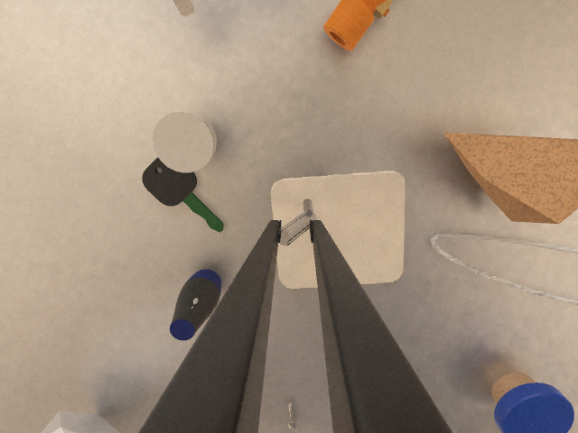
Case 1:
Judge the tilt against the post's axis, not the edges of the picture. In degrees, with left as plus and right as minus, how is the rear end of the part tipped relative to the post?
+24.7°

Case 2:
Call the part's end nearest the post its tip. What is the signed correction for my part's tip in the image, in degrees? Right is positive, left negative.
-24.7°

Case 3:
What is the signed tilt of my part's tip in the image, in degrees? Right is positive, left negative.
24.7°
